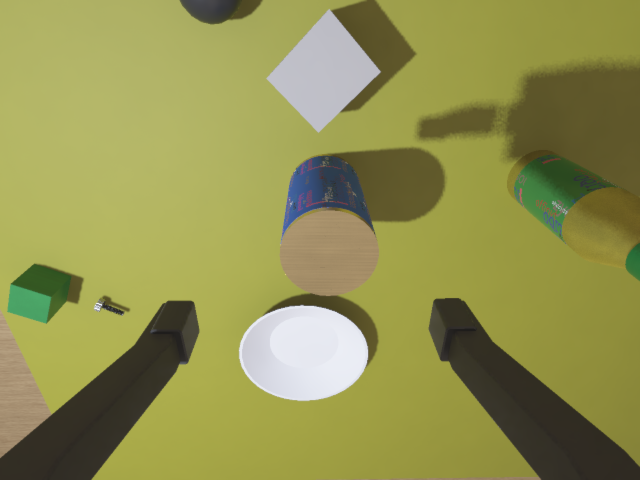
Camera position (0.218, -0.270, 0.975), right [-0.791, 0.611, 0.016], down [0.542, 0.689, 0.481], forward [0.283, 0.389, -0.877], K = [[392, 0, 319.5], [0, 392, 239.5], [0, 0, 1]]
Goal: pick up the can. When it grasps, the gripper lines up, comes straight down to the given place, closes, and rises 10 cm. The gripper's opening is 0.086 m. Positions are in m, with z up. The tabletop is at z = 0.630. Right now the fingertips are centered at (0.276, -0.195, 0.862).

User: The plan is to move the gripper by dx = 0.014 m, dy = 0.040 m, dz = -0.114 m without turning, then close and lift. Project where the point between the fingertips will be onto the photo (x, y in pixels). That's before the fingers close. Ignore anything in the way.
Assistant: (334, 252)

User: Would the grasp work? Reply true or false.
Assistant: true
